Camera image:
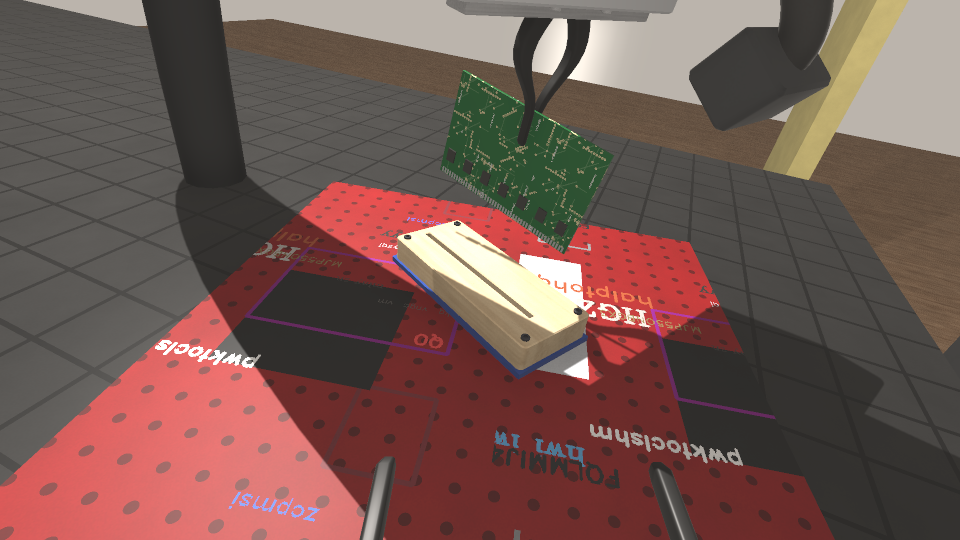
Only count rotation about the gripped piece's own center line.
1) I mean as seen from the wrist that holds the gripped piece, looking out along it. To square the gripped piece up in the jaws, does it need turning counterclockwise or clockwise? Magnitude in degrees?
Clockwise, 13°
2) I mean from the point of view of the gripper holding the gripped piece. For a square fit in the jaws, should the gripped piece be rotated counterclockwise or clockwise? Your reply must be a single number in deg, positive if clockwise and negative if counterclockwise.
13
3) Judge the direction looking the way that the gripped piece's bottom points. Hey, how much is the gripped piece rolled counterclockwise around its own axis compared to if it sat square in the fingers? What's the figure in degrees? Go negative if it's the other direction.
13
